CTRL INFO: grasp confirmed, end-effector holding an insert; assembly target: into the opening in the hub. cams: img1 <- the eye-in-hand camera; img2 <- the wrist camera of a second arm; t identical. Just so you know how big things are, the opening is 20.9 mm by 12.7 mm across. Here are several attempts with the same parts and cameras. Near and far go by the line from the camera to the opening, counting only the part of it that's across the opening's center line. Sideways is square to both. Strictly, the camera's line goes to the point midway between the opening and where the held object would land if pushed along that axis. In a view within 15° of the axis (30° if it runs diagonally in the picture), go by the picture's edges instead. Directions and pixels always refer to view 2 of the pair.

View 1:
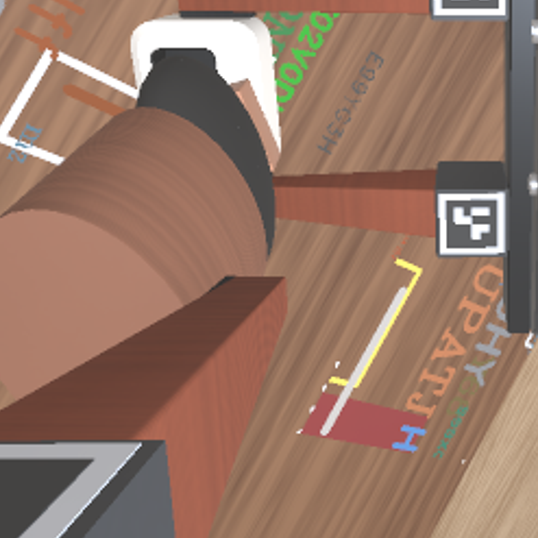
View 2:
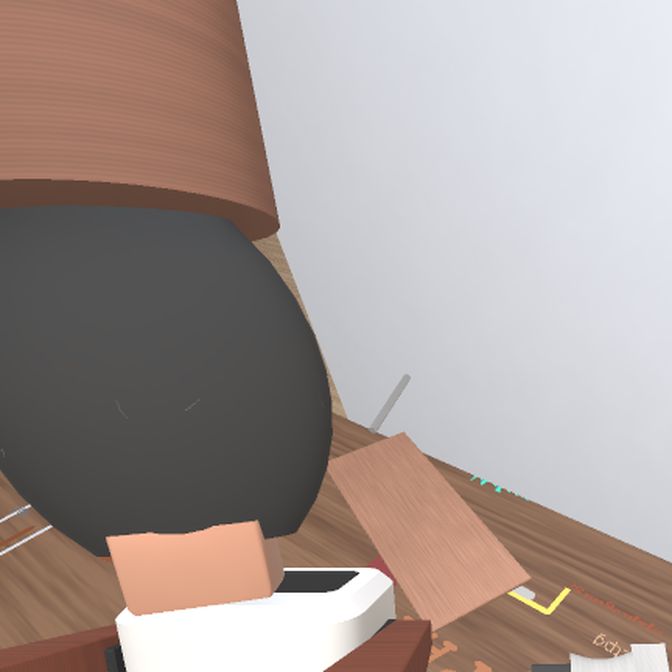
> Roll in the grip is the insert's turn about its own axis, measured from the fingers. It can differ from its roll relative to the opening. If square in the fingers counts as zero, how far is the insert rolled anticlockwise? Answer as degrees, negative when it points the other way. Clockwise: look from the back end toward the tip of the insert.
15

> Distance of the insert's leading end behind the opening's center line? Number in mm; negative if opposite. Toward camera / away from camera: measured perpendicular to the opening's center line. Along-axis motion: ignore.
-7

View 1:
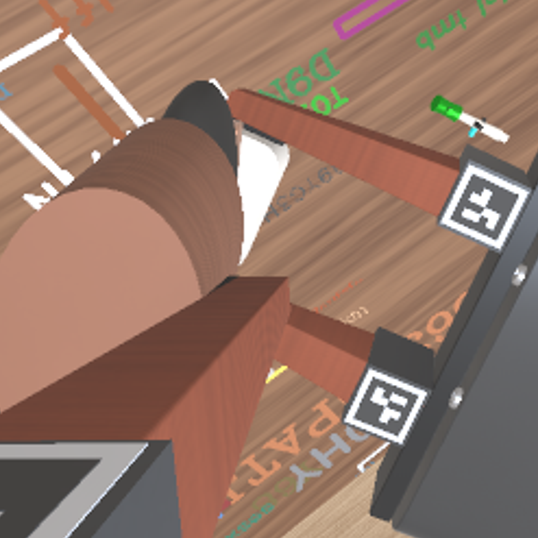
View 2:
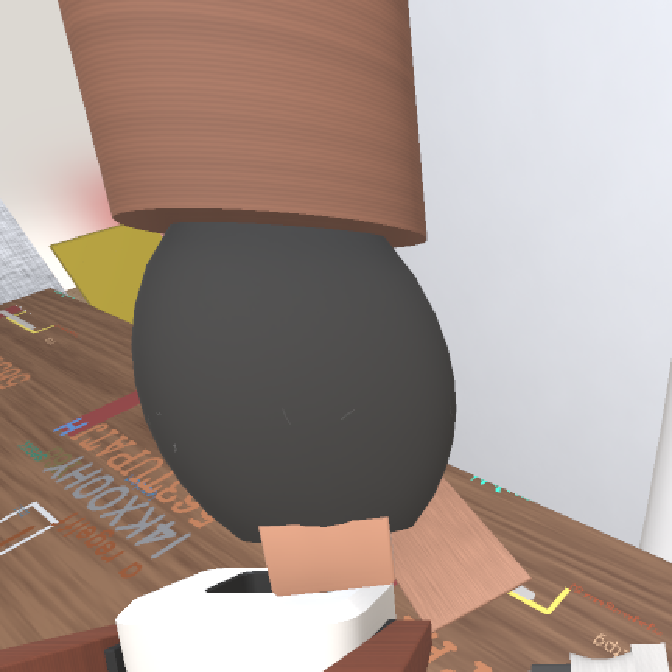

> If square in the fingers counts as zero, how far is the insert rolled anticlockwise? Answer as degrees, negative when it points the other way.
-10

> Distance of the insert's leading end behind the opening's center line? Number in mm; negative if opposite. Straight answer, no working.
-6

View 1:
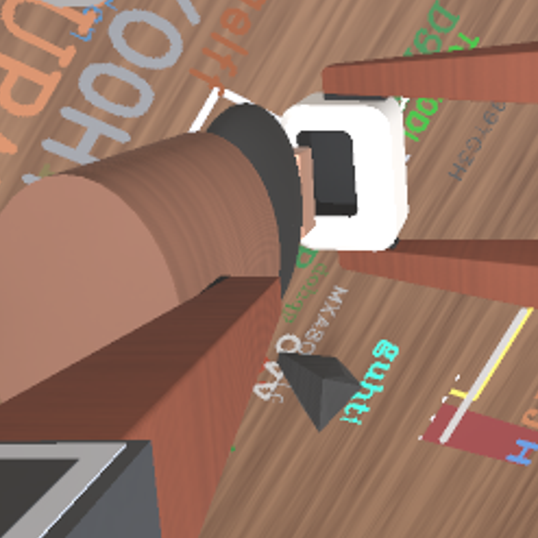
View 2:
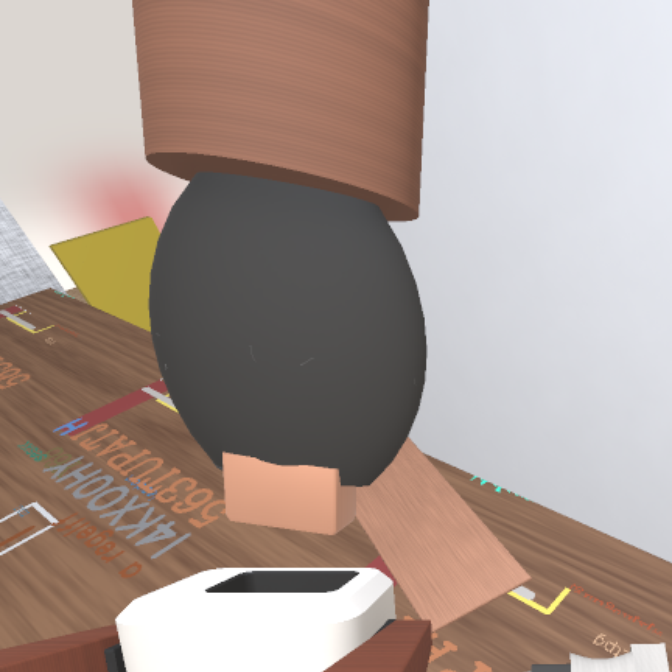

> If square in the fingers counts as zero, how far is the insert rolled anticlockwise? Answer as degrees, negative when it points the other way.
0

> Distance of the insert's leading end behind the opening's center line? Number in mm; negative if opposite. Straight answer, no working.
5

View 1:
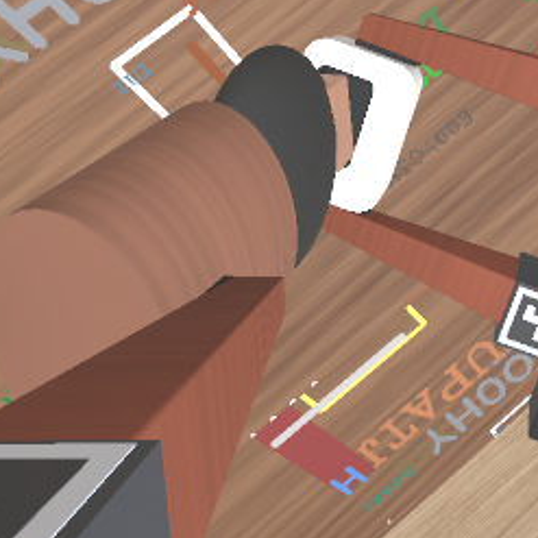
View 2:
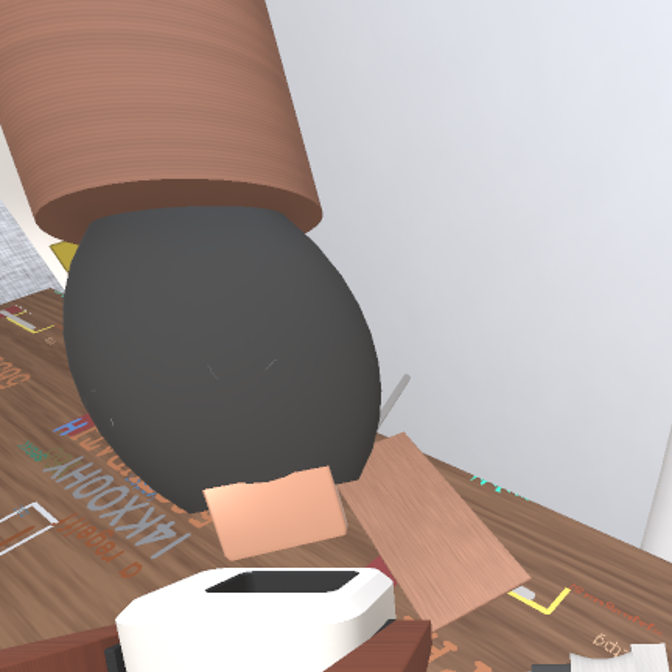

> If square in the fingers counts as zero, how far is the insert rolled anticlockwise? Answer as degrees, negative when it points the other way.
0

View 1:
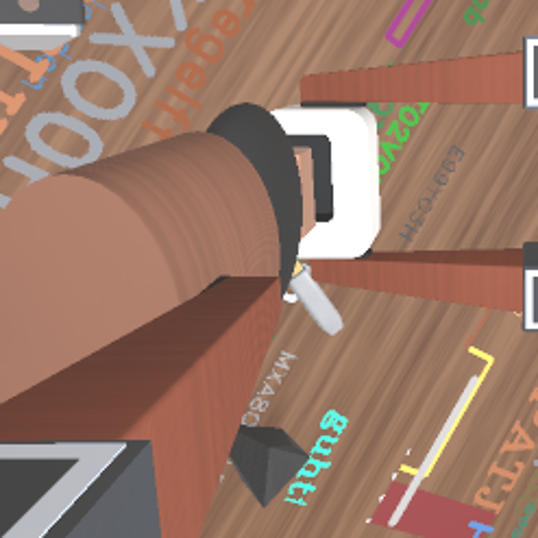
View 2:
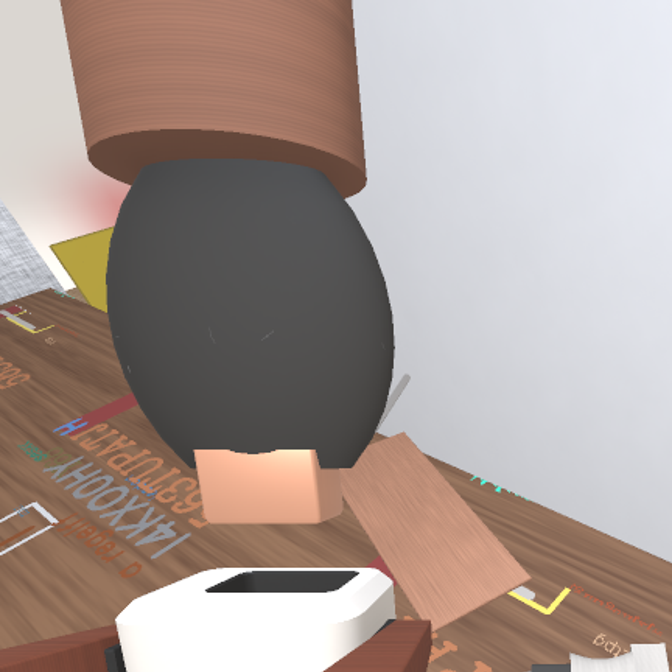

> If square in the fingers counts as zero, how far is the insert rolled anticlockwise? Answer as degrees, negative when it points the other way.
0

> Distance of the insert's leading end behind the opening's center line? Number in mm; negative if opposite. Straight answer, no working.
0

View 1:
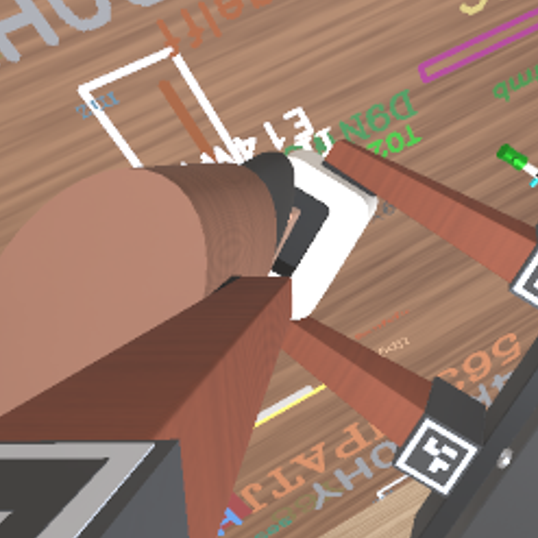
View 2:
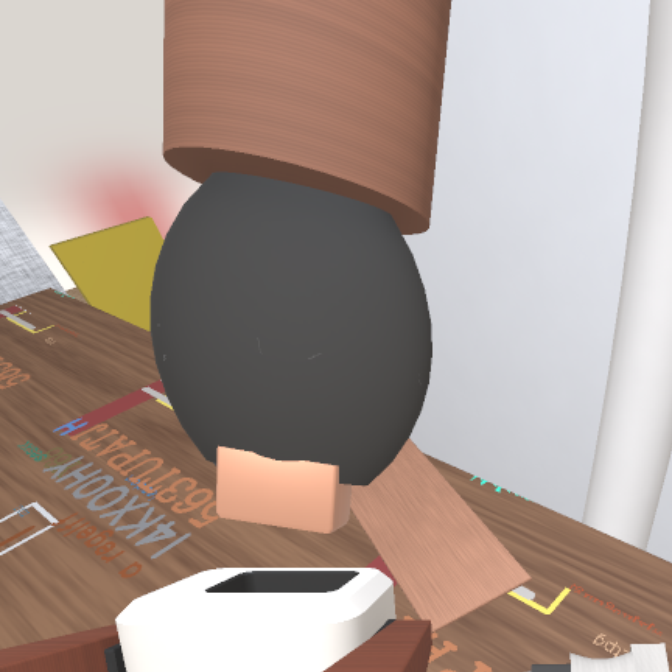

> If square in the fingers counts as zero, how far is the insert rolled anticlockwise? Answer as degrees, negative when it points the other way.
-28

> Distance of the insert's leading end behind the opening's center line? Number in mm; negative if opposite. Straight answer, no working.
3
